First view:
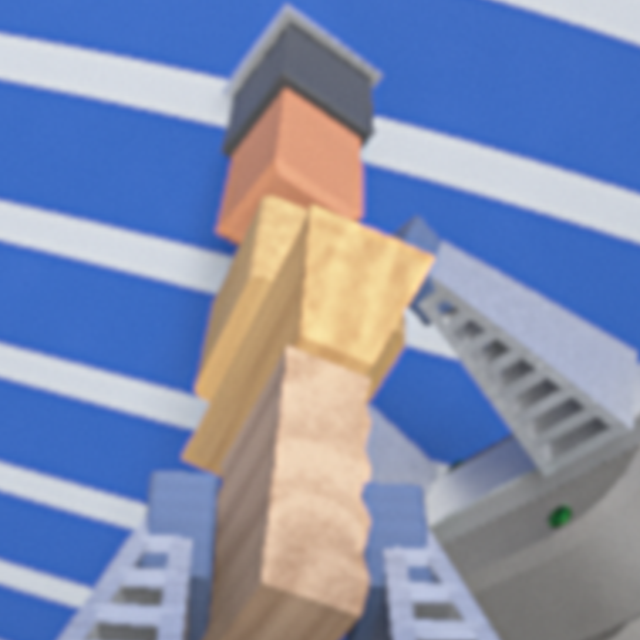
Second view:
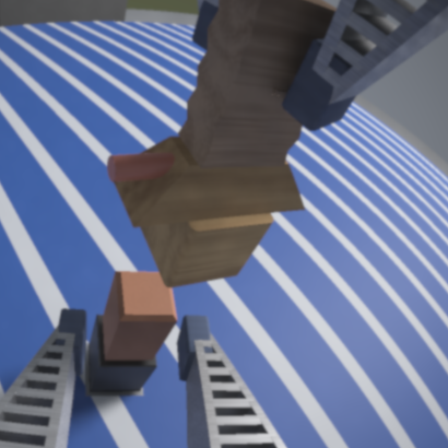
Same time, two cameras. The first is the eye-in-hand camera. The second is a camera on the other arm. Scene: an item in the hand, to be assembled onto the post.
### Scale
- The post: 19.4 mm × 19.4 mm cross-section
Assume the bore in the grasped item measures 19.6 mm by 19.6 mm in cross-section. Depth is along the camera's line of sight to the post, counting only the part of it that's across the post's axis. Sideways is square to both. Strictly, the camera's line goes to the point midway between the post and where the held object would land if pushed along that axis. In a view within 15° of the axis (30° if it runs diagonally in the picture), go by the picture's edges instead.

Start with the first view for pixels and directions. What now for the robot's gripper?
Roll the item 13° clockwise, as seen from its tail end. Move the item 3.6 mm to the left and 5.4 mm away from the viewer. Then guide it straight on.
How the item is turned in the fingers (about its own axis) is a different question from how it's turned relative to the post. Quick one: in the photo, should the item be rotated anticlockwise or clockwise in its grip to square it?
It should be rotated anticlockwise in its grip.
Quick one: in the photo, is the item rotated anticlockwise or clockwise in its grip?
It's rotated clockwise in its grip.
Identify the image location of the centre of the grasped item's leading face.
[305, 279]
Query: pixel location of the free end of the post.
[288, 228]
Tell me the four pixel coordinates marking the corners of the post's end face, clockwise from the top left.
[277, 173], [350, 222], [297, 280], [227, 235]
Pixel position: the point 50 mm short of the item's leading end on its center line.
[285, 504]
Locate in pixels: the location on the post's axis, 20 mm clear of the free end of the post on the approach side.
[281, 288]
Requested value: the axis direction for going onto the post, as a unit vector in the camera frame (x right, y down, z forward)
[0.18, -0.64, 0.75]
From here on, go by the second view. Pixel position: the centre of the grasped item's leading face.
[188, 247]
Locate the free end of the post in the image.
[146, 293]
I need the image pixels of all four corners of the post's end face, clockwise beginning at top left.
[121, 272], [166, 273], [173, 314], [124, 314]
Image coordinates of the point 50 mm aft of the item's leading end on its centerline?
[256, 92]
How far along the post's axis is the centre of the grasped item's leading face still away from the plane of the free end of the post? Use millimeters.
24.9 mm
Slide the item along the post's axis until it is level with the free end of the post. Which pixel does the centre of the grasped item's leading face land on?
[165, 294]
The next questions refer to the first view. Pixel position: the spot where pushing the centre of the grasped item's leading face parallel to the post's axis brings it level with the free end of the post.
[310, 204]
